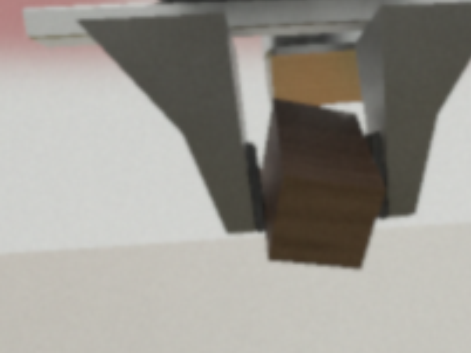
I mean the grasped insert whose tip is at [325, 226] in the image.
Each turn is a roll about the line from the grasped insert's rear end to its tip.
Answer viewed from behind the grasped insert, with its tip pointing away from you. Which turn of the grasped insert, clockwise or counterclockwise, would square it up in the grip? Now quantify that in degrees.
clockwise, 15°
